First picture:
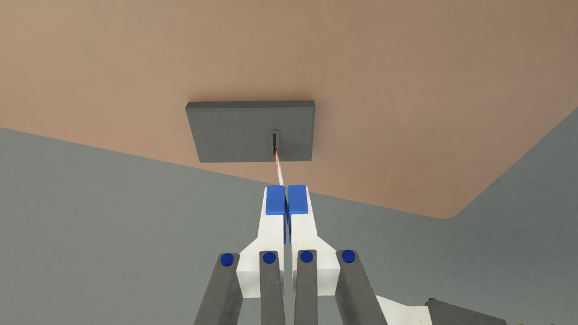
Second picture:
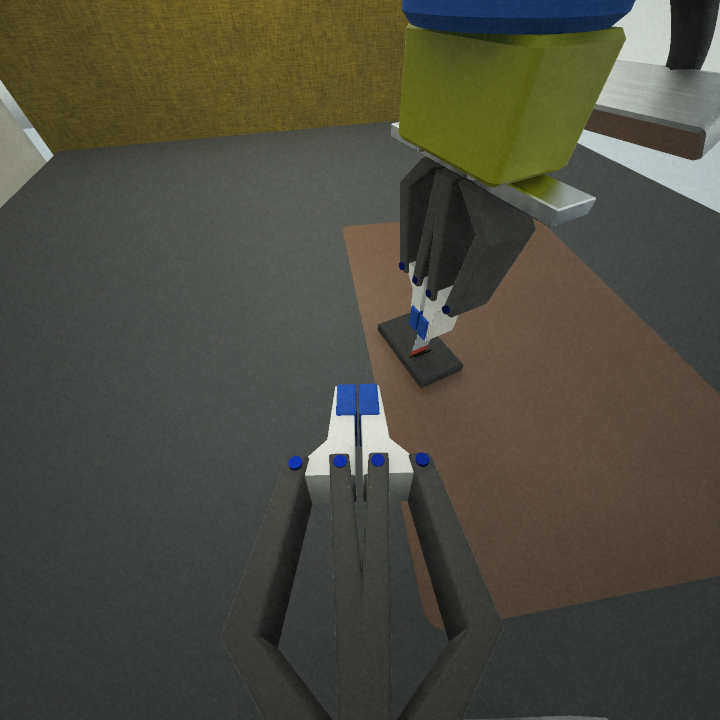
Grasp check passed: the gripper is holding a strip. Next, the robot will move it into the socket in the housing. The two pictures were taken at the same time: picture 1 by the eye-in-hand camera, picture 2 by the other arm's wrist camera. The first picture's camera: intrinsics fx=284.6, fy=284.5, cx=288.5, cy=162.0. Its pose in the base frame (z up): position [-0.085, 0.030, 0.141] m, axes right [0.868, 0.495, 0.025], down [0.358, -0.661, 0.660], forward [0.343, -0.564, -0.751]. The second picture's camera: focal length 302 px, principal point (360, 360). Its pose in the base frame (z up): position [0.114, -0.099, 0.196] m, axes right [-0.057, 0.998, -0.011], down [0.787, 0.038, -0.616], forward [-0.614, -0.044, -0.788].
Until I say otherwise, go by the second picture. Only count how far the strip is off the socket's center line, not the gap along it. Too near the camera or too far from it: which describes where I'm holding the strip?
Too near the camera.
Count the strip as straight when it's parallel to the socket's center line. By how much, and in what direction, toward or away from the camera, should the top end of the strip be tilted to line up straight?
5° away from the camera
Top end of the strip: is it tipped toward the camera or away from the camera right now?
toward
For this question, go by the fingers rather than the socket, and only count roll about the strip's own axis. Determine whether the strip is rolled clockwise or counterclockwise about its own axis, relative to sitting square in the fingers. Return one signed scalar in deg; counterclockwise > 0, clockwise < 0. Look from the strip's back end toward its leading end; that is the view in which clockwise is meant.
0
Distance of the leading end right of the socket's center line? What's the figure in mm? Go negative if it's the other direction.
-4.1
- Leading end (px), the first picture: (276, 156)
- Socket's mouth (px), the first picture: (274, 144)
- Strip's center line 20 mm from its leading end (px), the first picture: (280, 179)
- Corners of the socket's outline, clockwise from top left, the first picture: (272, 133), (275, 133), (276, 155), (273, 155)
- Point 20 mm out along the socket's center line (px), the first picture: (274, 168)
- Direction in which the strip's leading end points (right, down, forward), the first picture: [-0.16, -0.65, 0.75]
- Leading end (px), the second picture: (417, 354)
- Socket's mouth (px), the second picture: (423, 353)
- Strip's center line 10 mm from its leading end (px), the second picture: (420, 347)
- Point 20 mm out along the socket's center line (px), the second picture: (427, 336)
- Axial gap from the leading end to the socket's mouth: 2.7 mm
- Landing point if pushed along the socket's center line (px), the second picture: (416, 356)
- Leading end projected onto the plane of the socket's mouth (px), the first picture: (276, 153)
